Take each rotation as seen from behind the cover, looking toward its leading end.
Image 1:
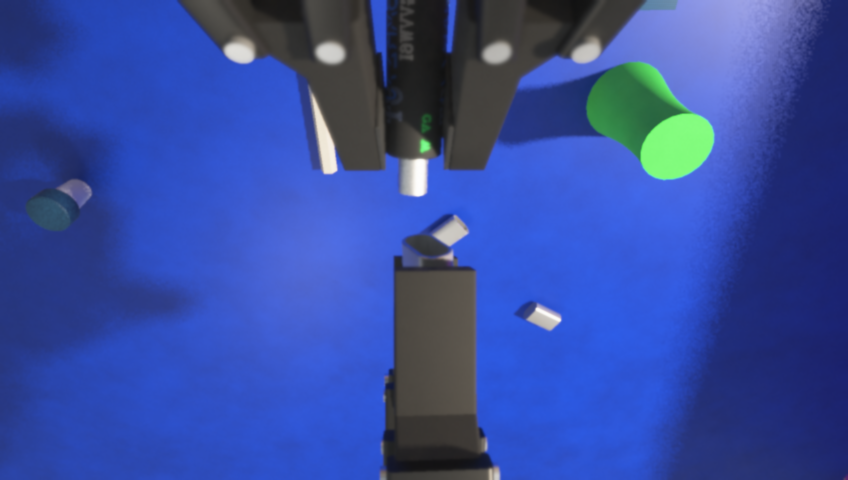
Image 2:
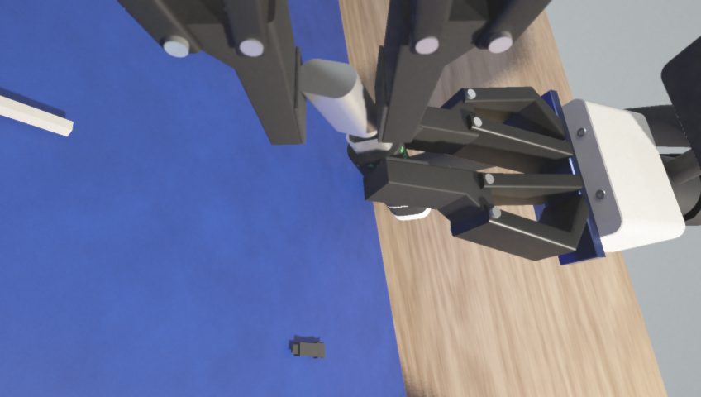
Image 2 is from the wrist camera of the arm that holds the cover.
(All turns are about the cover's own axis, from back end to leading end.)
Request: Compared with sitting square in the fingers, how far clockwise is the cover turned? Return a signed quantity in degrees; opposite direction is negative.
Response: 23.7
